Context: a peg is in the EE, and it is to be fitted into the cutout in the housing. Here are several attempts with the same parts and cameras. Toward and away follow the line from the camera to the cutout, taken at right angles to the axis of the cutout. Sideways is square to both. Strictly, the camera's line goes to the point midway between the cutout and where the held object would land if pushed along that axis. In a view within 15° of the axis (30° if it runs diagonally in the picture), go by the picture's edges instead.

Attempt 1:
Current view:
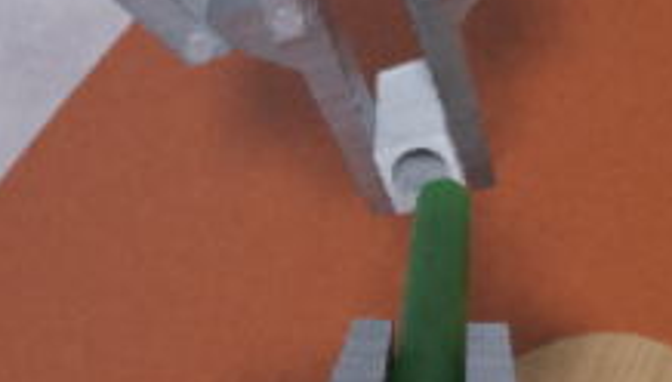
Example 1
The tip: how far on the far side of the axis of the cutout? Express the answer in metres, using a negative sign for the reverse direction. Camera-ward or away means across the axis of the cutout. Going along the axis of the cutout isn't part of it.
-0.0003
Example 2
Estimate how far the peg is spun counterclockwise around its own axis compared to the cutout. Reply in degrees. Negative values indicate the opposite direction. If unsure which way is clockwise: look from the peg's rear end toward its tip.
12
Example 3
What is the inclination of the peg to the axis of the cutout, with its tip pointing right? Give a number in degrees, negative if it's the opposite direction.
4

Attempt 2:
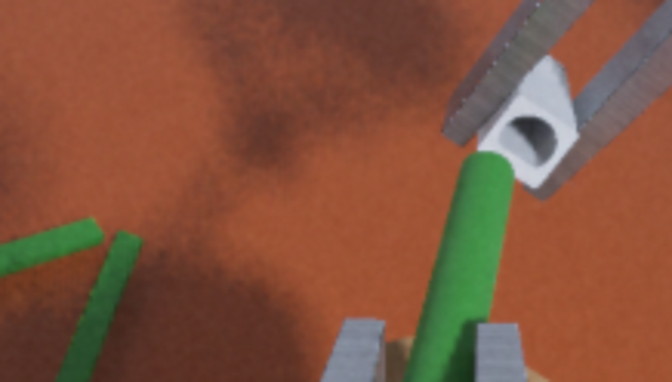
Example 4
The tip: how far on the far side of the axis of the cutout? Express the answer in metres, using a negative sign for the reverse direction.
-0.0004
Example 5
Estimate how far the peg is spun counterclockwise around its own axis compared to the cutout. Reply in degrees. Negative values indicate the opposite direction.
3
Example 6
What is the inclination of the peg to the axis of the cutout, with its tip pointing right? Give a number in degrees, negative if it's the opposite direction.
7

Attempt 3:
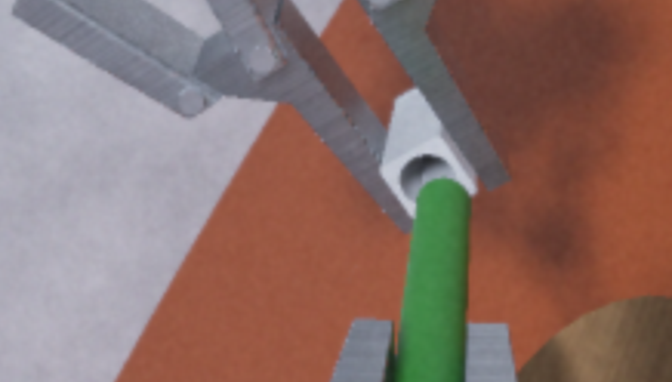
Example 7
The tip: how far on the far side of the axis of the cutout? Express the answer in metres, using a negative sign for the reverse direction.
-0.0031
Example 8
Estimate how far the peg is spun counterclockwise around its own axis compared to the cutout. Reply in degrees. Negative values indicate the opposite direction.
-21
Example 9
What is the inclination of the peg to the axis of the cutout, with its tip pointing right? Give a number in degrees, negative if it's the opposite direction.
0

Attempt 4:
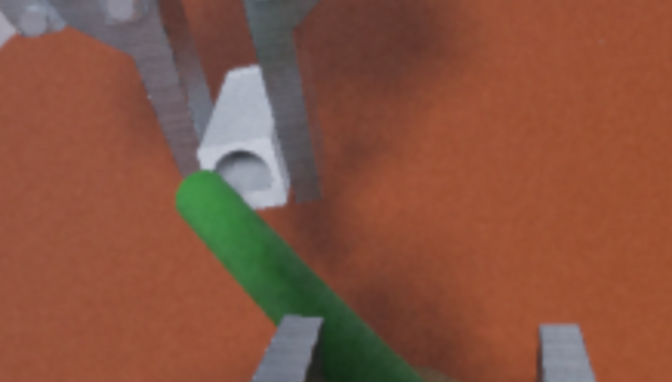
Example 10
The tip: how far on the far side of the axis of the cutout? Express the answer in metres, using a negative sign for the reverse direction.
-0.0025
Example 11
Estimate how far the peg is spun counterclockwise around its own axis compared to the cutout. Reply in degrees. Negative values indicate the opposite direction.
6
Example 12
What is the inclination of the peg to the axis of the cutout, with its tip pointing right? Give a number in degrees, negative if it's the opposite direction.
-33

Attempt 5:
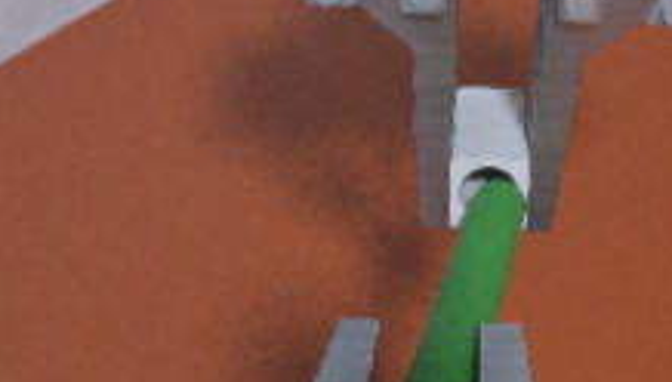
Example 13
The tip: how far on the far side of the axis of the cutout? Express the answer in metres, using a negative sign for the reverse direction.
0.0001
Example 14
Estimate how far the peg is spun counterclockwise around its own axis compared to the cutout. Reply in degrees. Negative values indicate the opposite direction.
-8
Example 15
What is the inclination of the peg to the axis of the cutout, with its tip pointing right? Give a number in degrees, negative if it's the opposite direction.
9
